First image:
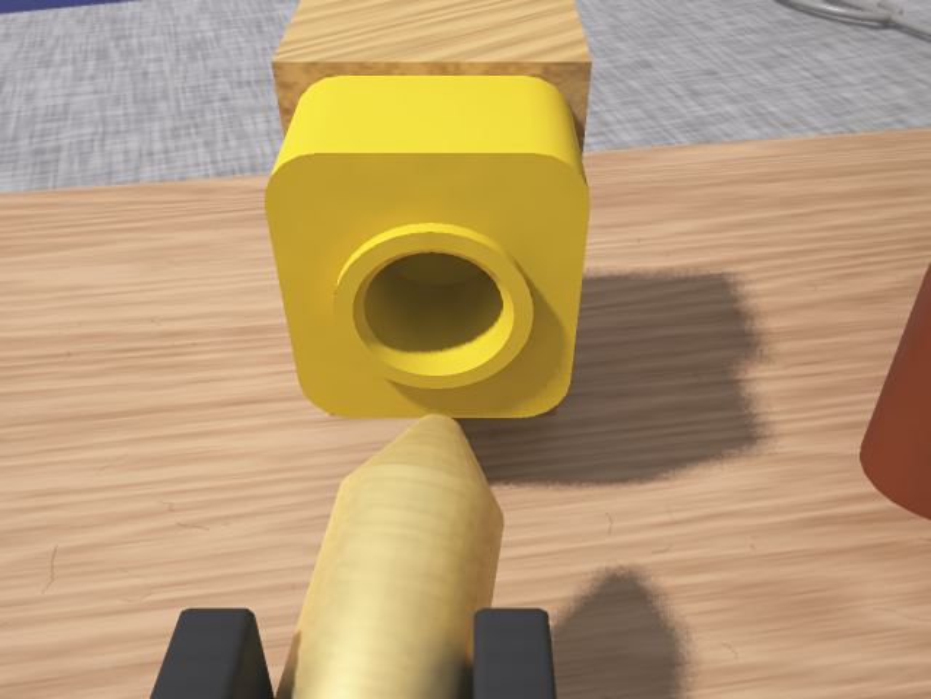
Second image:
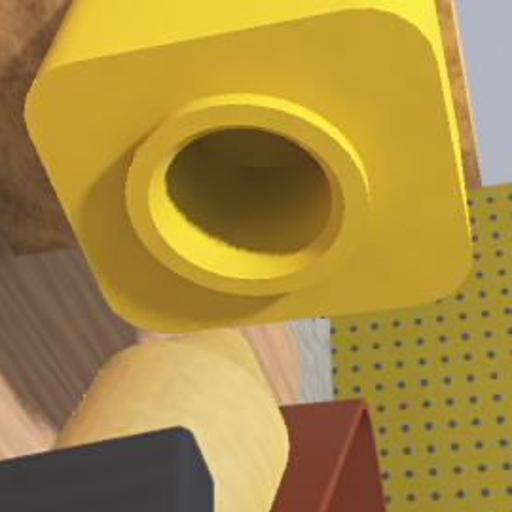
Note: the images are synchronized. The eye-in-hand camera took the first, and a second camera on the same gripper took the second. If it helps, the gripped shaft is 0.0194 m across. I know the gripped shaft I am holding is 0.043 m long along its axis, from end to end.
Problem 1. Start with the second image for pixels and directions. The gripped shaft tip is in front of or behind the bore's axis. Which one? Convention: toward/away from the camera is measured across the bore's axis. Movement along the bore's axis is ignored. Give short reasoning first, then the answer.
The second image: tip at (226, 348), bore at (245, 206)
The first image: tip at (440, 426), bore at (433, 316)
Let g be the gap along the axis, d the offset away from the second image's camera, and s the offset to the right in the second image
s ≈ 0.2 mm
In the second image it looks 14.7 mm out along the axis: 0.63 g + 0.78 d = 14.7
In the first image it looks 1.6 mm across the axis (right is positive): 0.95 d + 0.3 s = 1.6
Solving: g = 21.3 mm, d = 1.6 mm
Answer: Behind
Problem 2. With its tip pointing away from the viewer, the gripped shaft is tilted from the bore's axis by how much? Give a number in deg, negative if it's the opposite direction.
6
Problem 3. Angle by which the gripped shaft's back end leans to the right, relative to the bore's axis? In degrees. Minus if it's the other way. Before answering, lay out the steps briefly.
Tip at (226, 348)
10 mm back along its center line: (193, 414)
If it were straight, that would be at (214, 426)
The difference has a component of 22.4 px to the left
At about 10.62 px/mm, that's 22.4 / 10.62 = 2.1 mm
Its back end leans asin(2.1 / 10) = 12° that way, so its tip points to the right
Answer: -12
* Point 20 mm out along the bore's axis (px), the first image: (428, 417)
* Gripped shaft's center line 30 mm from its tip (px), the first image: (383, 672)
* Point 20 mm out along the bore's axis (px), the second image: (227, 328)
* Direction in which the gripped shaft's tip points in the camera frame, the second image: [0.31, -0.47, 0.83]
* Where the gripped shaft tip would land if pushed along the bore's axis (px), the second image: (245, 216)
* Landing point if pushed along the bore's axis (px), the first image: (444, 319)
